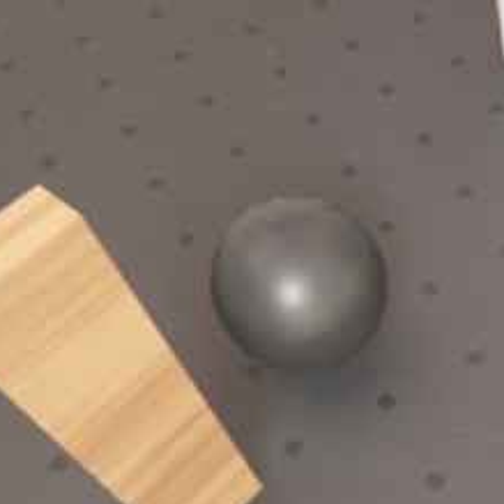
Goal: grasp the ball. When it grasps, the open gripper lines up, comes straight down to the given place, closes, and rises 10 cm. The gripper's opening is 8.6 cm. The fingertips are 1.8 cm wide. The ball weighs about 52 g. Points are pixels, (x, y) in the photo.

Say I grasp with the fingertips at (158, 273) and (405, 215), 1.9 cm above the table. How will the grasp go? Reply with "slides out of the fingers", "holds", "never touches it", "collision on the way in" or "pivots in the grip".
slides out of the fingers
